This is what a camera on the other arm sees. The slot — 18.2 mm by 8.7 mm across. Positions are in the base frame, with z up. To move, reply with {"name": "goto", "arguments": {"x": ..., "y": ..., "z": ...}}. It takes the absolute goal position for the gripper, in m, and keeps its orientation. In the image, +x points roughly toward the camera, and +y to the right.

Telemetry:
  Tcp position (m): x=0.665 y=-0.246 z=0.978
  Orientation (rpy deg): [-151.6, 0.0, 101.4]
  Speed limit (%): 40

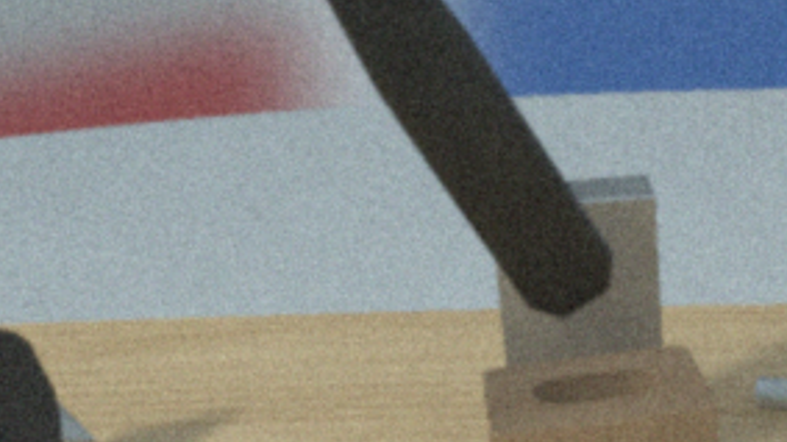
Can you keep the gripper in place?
{"name": "goto", "arguments": {"x": 0.665, "y": -0.246, "z": 0.978}}
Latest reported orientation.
[-151.6, 0.0, 101.4]
